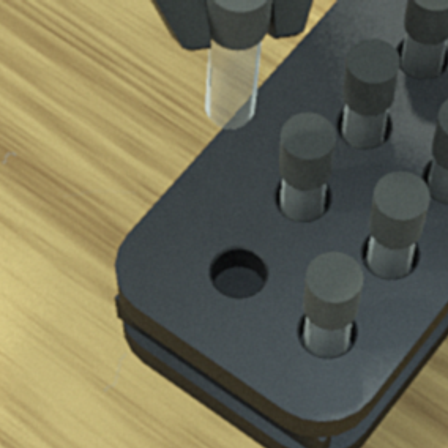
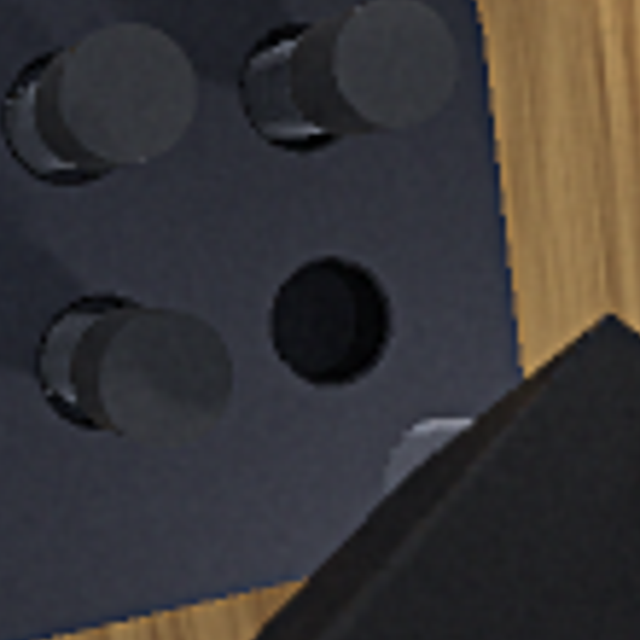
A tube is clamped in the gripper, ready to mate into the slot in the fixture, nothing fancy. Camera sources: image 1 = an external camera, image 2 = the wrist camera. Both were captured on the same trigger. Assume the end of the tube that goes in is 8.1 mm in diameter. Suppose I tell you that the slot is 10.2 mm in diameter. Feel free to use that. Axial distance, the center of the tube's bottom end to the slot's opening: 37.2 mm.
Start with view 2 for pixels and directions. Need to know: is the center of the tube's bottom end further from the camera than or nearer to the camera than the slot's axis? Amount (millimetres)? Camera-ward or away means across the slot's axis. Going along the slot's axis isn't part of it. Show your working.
View 2: tip at x=437, y=481, slot at x=332, y=322
View 1: tip at x=229, y=109, slot at x=238, y=271
Let g be the gap along the axis, d the offset away from view 2's camera, and s the offset downward in view 2
s ≈ 9.9 mm
In view 2 it looks 7.8 mm out along the axis: 0.34 g + 0.94 d - 0.09 s = 7.8
In view 1 it looks 26.8 mm out along the axis: 0.47 g - 0.49 d + 0.74 s = 26.8
Solving: g = 37.1 mm, d = -4.2 mm
=> Nearer, 4.2 mm

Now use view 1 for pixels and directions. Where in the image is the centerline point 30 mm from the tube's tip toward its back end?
x=237, y=9

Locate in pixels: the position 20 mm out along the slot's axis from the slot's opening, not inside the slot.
x=239, y=217

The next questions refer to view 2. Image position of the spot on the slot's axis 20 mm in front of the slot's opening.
x=423, y=331

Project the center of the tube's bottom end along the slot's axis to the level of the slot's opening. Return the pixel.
x=263, y=428

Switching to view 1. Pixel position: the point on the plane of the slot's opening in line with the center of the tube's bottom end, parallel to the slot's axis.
x=229, y=221

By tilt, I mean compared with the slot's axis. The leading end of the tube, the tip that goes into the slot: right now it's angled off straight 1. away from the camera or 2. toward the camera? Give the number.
1

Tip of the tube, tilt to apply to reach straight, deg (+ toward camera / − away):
5°

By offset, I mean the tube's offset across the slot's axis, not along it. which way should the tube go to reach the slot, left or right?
right
